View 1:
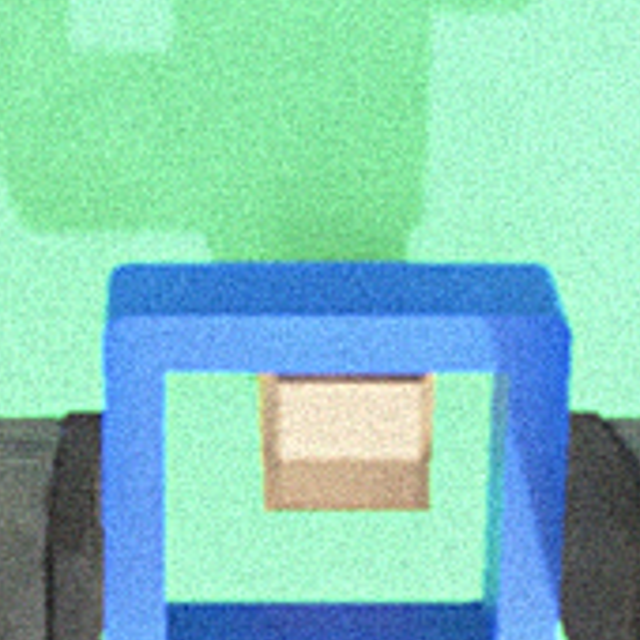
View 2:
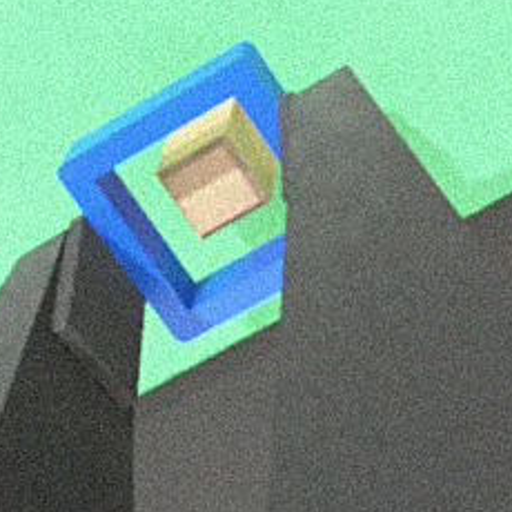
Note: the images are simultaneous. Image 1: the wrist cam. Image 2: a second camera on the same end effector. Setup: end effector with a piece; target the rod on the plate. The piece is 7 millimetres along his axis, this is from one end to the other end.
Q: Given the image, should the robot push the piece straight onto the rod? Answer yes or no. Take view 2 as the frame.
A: Yes. It's lined up and straight, so guide it straight on.
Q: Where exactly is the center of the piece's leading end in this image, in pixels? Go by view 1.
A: (326, 459)
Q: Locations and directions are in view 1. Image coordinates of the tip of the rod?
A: (349, 445)
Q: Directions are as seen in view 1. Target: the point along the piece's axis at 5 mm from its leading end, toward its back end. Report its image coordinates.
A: (331, 502)
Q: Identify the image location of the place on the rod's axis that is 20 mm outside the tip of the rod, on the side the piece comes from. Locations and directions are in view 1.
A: (373, 635)
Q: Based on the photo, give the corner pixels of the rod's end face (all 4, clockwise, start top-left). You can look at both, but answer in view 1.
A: (281, 383), (420, 383), (416, 506), (279, 506)
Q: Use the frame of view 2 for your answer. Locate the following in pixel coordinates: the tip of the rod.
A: (211, 190)
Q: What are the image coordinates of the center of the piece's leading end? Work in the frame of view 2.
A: (217, 180)
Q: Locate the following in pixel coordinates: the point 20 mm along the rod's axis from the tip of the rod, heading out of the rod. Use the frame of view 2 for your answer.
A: (191, 265)
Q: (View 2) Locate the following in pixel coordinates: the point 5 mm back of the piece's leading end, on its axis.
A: (212, 197)
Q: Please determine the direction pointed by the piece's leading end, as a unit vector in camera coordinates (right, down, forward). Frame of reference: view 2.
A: [0.10, -0.31, 0.95]
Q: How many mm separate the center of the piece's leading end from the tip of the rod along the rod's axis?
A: 0.2 mm
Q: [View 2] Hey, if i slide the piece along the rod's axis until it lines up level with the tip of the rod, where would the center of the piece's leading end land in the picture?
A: (217, 179)
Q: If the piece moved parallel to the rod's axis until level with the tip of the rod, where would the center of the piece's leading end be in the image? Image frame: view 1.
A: (326, 457)
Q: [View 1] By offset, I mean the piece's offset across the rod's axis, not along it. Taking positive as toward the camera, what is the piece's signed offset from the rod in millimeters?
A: -0.6 mm
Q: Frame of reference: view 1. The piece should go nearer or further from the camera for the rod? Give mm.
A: Nearer, 0.6 mm.
